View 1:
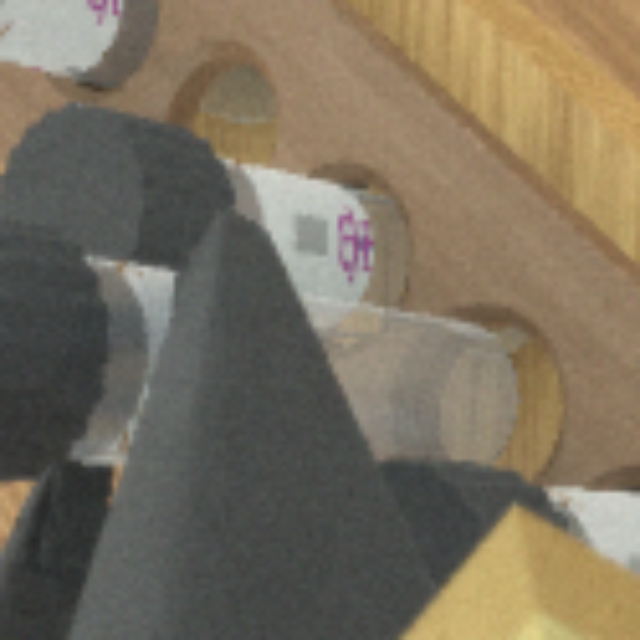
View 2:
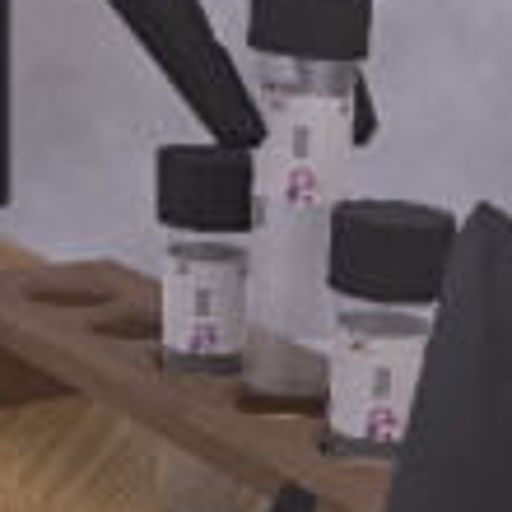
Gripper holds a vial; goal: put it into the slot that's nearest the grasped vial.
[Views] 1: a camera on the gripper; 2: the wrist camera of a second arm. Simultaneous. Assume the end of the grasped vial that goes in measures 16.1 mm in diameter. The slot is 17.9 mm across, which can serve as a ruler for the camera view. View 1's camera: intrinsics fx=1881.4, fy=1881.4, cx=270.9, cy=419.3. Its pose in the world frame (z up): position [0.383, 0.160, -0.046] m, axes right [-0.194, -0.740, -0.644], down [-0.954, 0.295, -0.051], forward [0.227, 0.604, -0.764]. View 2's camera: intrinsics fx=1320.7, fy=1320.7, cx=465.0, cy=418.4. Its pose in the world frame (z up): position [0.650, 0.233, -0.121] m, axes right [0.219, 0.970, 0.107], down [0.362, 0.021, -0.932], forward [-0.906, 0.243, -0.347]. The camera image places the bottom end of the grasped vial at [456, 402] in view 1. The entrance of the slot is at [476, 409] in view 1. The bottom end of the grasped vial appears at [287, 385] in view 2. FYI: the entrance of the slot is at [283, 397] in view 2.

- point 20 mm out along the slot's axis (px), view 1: [355, 397]
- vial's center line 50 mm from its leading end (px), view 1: [100, 361]
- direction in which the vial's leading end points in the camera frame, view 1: [0.64, 0.06, 0.76]
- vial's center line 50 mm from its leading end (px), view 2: [304, 106]
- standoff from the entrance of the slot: 3 mm
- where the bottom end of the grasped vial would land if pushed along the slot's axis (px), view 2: [286, 399]
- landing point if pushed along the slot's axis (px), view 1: [470, 403]
